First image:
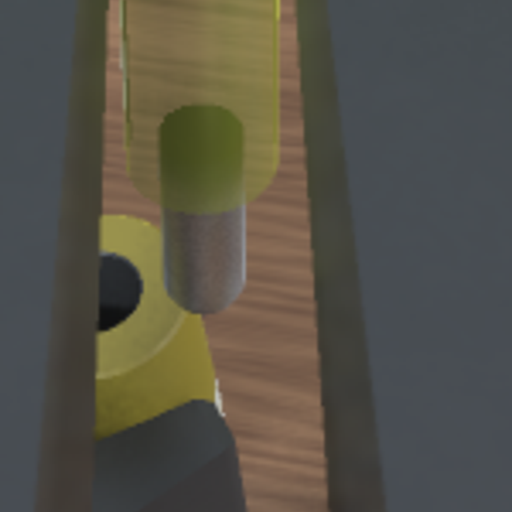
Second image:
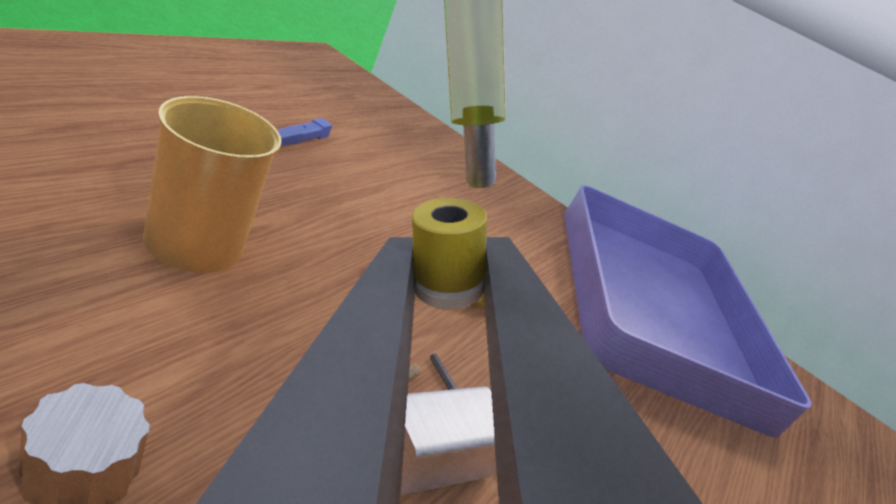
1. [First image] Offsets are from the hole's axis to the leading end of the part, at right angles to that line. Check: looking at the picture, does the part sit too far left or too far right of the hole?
Too far right
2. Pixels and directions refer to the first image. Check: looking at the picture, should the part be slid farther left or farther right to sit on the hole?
Farther left
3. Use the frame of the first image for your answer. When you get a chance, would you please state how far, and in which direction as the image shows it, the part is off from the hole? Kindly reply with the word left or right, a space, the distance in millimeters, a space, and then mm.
right 9.9 mm
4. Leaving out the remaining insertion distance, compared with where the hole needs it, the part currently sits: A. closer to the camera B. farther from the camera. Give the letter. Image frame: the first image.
A
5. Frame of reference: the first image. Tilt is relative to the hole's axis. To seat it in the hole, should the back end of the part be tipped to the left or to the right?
left
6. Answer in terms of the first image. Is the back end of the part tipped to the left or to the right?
right
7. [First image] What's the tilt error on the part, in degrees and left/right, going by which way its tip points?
8.9° left
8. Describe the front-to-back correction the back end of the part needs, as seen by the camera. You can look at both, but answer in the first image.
Leaning toward the camera
